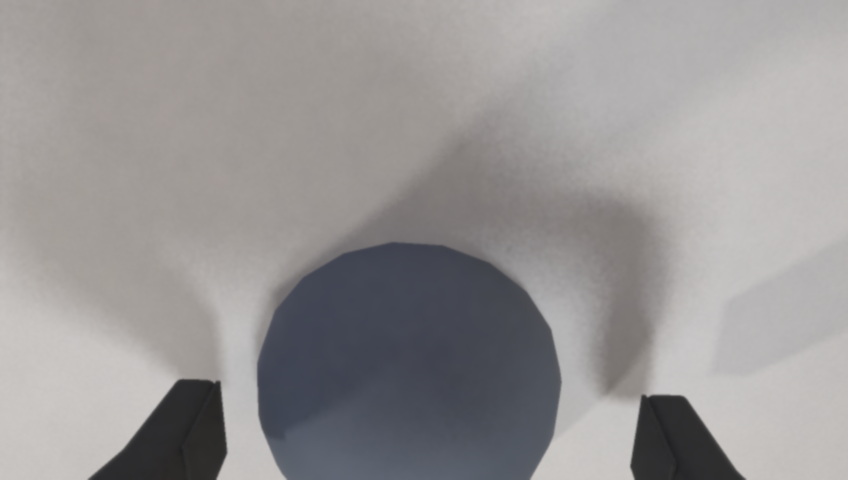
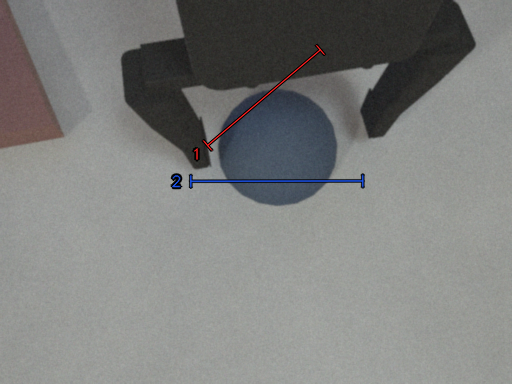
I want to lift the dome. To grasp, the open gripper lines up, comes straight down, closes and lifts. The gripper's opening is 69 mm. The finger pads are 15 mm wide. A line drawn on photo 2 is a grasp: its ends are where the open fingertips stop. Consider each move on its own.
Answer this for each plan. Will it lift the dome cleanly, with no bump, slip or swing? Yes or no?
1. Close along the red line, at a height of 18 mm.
No
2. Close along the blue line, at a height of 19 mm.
No
